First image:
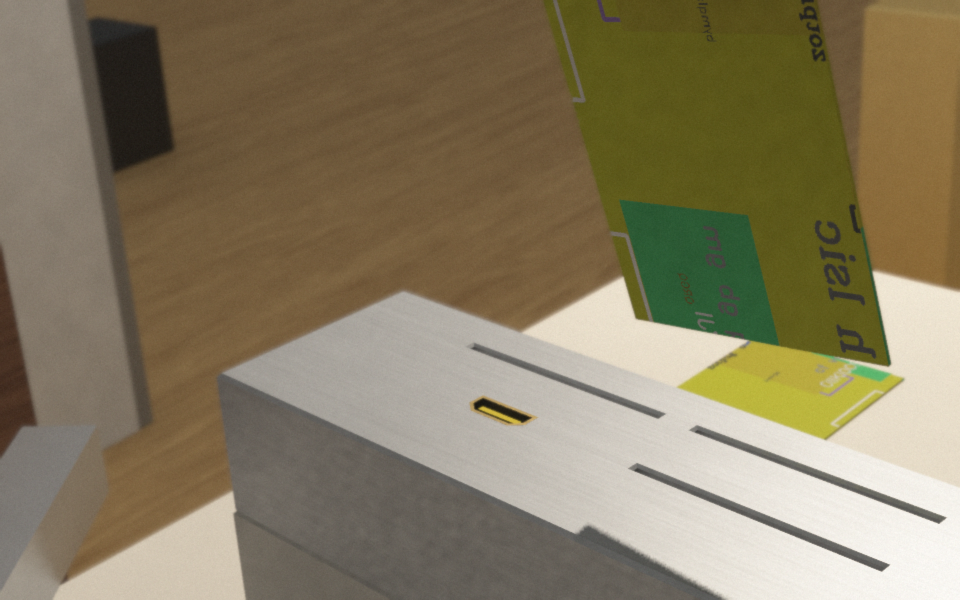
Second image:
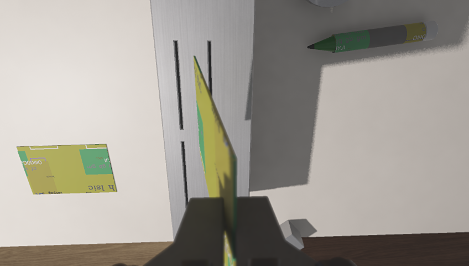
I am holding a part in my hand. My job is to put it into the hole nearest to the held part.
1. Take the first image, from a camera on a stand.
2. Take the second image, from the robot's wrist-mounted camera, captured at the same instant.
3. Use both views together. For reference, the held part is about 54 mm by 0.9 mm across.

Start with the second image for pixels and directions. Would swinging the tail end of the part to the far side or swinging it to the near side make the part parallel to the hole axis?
near side
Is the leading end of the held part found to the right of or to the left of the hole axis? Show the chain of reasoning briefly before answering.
Tip at (197, 108), hole at (210, 88)
Gap along the axis ≈ 32.8 mm
Pushed straight in, it lands at (203, 92)
Its miss has a component of 5.2 px left
Scale that way ≈ 1.64 px/mm
Offset = 5.2 / 1.64 = 3.2 mm
Answer: left
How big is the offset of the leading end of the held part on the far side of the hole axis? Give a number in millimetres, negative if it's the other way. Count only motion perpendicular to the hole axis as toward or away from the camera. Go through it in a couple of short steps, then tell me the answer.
The second image: tip at (197, 108), hole at (210, 88)
The first image: tip at (755, 340), hole at (751, 513)
Let g be the gap along the axis, d the offset away from the second image's camera, and s the offset to the right in the second image
s ≈ -3.1 mm
In the second image it looks 11.9 mm out along the axis: 0.25 g + 0.97 d + 0.03 s = 11.9
In the first image it looks 30.4 mm out along the axis: 0.85 g + 0.43 d - 0.31 s = 30.4
Solving: g = 32.6 mm, d = 4.0 mm
Answer: 4.0
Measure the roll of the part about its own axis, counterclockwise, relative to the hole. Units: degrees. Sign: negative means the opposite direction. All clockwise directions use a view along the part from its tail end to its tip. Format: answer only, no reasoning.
1
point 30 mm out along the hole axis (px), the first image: (753, 367)
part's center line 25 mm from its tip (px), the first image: (724, 219)
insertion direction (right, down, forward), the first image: [0.06, 0.91, 0.41]
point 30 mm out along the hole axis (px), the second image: (206, 102)
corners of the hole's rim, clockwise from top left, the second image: (208, 42), (210, 42), (212, 128), (210, 128)
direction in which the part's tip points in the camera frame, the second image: [-0.22, -0.48, 0.85]
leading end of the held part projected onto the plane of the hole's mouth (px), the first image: (753, 499)
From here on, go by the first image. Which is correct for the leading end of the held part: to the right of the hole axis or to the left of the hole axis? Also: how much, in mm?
right, 0.3 mm
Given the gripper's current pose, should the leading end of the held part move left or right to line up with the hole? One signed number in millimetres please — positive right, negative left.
-0.3
